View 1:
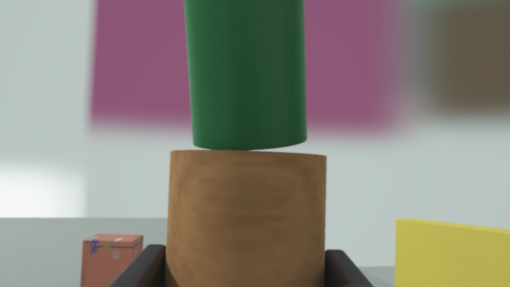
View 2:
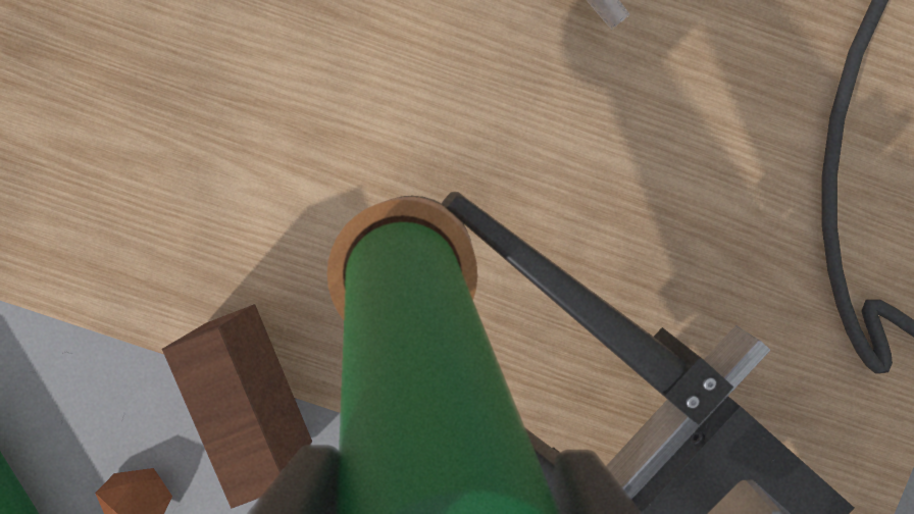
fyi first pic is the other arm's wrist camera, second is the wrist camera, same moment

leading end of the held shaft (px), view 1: x=250, y=140
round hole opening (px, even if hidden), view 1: x=248, y=154
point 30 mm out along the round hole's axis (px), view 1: x=252, y=42
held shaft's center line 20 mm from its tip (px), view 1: x=246, y=63
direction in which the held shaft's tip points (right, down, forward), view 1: [0.04, 0.99, 0.16]
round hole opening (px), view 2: x=402, y=275
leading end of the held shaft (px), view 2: x=402, y=276
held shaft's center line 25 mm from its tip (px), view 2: x=408, y=311
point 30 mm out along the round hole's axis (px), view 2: x=393, y=291
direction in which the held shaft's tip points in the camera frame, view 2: [-0.12, -0.30, 0.95]
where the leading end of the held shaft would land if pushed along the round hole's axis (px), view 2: x=403, y=275
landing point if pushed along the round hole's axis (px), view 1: x=249, y=154
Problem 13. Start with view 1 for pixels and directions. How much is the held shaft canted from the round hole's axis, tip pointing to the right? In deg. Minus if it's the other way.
4
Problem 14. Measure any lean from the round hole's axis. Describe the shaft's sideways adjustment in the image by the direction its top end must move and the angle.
Right, 4°
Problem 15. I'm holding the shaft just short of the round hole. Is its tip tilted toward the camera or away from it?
Away from the camera.
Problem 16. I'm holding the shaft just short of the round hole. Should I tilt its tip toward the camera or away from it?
Toward the camera.
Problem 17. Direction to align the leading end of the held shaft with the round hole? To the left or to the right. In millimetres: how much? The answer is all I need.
0 mm
